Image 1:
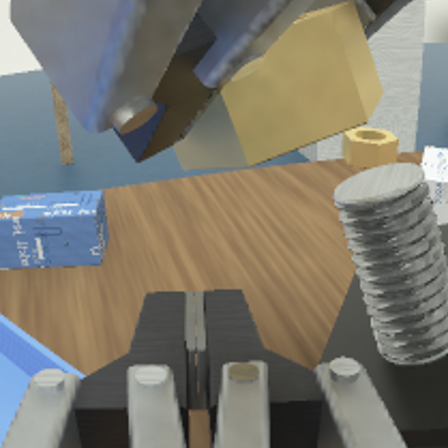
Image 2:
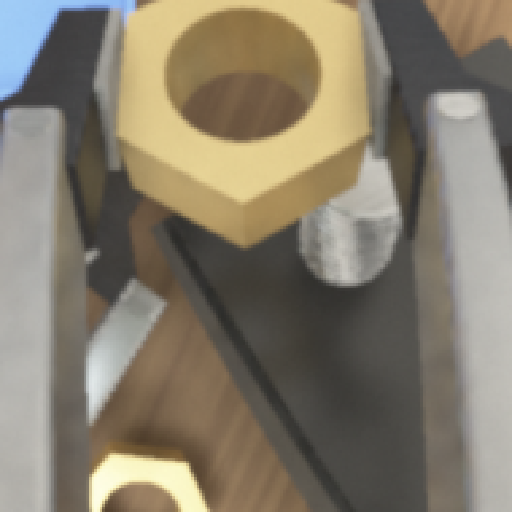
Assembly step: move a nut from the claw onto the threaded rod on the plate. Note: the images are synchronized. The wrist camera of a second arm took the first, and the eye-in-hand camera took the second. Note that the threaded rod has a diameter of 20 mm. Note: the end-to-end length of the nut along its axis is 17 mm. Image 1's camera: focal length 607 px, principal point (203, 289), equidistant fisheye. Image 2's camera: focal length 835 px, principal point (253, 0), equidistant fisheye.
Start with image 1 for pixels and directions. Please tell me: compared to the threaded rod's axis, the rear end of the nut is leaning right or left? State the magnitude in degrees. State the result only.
0 degrees
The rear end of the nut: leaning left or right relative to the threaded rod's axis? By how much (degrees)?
0 degrees
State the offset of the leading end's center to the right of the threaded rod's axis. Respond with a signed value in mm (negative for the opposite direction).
-13.0
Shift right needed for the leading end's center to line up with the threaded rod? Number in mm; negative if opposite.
13.0
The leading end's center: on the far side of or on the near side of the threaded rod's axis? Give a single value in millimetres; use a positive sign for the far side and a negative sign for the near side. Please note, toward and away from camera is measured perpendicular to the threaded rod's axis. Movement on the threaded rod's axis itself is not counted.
-16.0
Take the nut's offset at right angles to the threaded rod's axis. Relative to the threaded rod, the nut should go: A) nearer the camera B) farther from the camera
B
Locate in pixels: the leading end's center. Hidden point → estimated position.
(285, 130)
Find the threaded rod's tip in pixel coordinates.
(377, 180)
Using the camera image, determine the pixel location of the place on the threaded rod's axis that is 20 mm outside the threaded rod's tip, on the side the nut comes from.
(346, 84)
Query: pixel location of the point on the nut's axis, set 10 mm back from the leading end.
(265, 74)
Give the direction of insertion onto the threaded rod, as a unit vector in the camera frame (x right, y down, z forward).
[0.37, 0.85, 0.37]
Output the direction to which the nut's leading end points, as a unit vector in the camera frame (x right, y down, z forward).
[0.36, 0.85, 0.38]
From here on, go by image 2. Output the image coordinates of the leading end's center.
(245, 130)
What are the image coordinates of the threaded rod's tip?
(366, 164)
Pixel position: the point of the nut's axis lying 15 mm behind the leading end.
(243, 79)
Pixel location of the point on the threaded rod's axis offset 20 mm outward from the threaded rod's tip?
(381, 106)
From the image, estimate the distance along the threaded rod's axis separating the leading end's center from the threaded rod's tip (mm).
18.3 mm
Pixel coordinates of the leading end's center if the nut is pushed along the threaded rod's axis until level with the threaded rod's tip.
(246, 181)
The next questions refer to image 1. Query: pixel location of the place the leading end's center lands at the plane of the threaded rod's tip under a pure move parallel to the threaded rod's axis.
(320, 227)
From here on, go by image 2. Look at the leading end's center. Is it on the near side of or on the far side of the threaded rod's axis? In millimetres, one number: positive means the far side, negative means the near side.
-5.8
